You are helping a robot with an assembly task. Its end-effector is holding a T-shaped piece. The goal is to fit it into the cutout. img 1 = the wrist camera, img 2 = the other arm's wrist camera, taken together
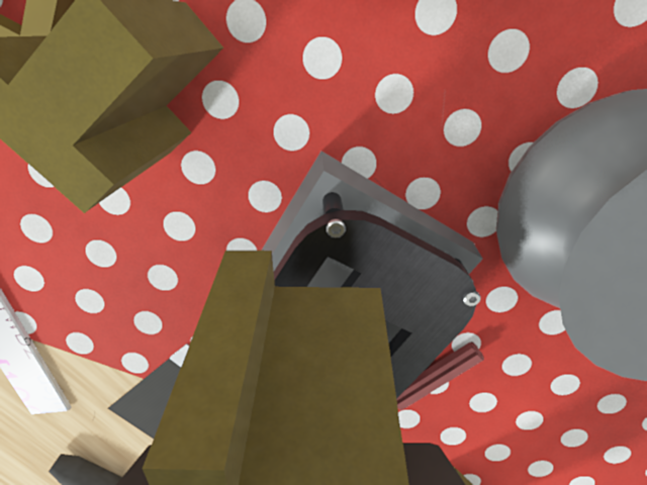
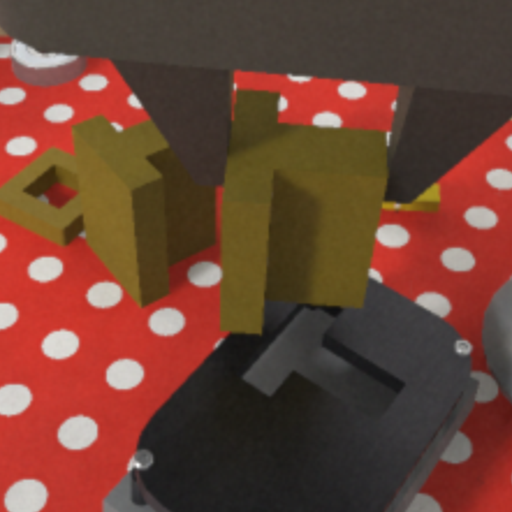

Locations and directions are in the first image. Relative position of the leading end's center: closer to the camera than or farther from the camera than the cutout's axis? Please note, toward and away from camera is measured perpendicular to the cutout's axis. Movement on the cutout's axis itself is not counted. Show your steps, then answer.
The first image: leading end at (306, 310), cutout at (348, 327)
The second image: leading end at (294, 279), cutout at (332, 365)
Let g be the gap along the axis, d the offset away from the first image's camera, and s the offset to the right in the first image
s ≈ -9.9 mm
In the first image it looks -5.1 mm out along the axis: 0.66 g + 0.75 d + 0.05 s = -5.1
In the second image it looks 17.0 mm out along the axis: 0.6 g - 0.78 d + 0.21 s = 17.0
Solving: g = 11.1 mm, d = -15.9 mm
Answer: Closer

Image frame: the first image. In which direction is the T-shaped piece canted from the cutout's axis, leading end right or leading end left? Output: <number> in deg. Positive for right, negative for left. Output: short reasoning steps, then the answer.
Leading end at (306, 310)
30 mm back along its center line: (296, 433)
If it were straight, that would be at (307, 426)
The difference has a component of 11.9 px left
At about 6.09 px/mm, that's 11.9 / 6.09 = 2.0 mm
Its back end leans asin(2.0 / 30) = 4° that way, so its leading end points right
Answer: 4

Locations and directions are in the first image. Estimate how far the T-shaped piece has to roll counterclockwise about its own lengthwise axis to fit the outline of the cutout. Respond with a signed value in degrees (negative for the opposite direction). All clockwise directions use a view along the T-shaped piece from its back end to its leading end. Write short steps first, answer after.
Across its leading end, its midline runs from (234, 309) to (378, 311)
Matched to the cutout, that would run from (240, 280) to (366, 337)
So it's rolled about 31° counterclockwise
Answer: -31

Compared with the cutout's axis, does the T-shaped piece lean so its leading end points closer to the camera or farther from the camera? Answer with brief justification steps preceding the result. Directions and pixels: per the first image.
If it were straight, the T-shaped piece would be seen about 39° from end-on
It's seen about 43° from end-on
Its back end leans 43 - 39 = 4° farther from the camera, so its leading end points closer to the camera
Answer: Closer

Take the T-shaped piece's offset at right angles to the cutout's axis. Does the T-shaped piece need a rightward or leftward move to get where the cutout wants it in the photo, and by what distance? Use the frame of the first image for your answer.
Rightward, 9.9 mm

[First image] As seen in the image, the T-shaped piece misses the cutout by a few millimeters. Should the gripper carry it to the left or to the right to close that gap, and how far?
To the right, 9.9 mm
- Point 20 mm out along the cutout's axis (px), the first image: (356, 387)
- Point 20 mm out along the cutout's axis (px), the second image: (346, 312)
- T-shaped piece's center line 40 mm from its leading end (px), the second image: (306, 164)
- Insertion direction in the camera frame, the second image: [-0.10, 0.71, 0.70]
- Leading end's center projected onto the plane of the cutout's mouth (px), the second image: (288, 308)
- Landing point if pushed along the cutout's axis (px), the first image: (306, 281)
